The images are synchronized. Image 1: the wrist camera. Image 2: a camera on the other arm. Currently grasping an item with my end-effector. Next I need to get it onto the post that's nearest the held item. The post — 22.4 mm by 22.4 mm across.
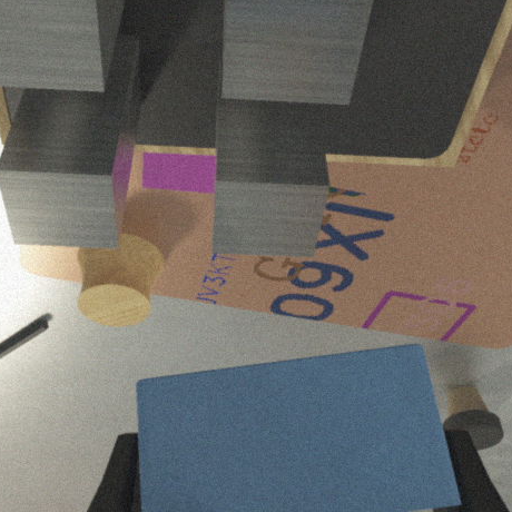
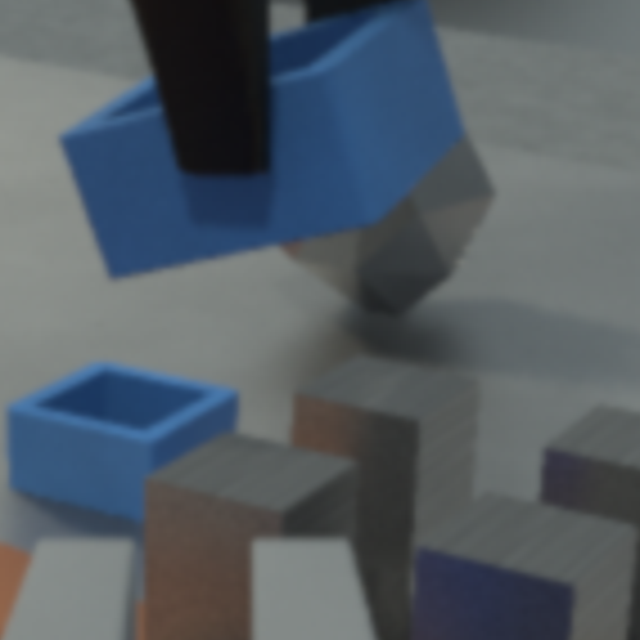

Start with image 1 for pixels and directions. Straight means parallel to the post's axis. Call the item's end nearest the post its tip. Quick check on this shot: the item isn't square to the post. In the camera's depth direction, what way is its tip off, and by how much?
Toward the camera, 18.6°
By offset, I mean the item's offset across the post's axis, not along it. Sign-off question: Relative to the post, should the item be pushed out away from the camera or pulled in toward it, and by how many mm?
Out away from the camera, 5.0 mm
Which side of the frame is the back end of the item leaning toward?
Right
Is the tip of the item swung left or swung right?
It's swung left.
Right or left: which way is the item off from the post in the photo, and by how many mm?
Right, 0.7 mm
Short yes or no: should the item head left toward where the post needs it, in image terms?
Yes
